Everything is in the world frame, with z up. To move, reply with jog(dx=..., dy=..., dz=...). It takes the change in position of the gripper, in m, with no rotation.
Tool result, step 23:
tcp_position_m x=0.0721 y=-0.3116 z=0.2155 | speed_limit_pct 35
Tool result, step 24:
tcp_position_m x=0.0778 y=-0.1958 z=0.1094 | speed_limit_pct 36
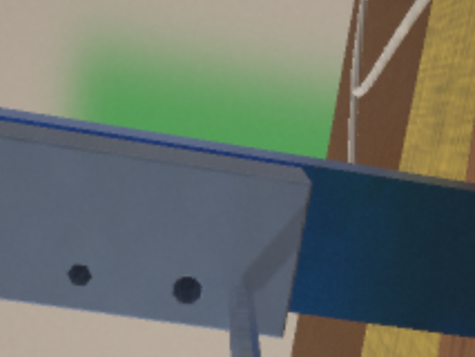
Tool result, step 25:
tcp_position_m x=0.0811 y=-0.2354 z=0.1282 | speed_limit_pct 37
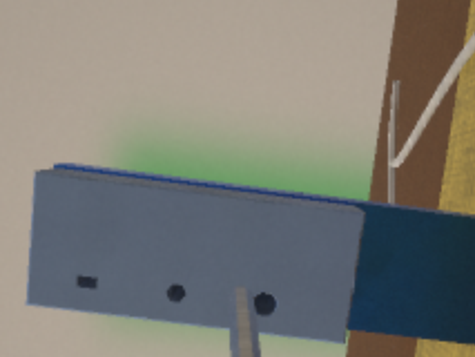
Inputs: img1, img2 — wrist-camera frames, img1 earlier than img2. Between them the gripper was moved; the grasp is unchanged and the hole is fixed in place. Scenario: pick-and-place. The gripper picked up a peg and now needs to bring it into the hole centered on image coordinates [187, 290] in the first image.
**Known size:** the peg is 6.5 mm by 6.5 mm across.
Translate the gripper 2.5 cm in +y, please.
jog(dx=0.0000, dy=0.0250, dz=0.0000)
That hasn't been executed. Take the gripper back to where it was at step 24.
jog(dx=-0.0033, dy=0.0396, dz=-0.0188)
